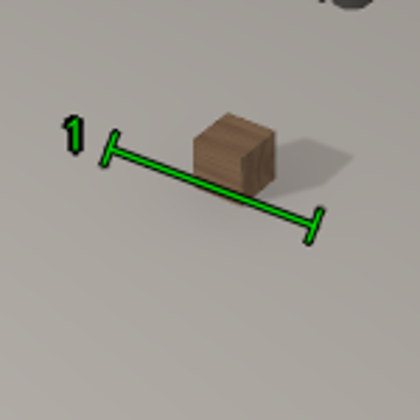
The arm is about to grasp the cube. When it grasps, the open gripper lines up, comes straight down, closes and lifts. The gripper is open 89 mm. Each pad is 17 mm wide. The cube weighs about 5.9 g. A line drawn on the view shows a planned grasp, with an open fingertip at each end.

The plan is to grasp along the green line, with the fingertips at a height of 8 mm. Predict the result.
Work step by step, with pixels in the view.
Open fingertips: (109, 148) and (314, 226)
Way in: clear.
The fingers overlap it by 14 mm from their tips.
Width at the pads: 21 mm
Once gripped, the pads press on it head-on.
Weight: about 5.9 g
Center of mass: (234, 159), 10 mm horizontally from the middle of where it's gripped
The pads can hold that.
Answer: It's held firmly, and lifts cleanly.
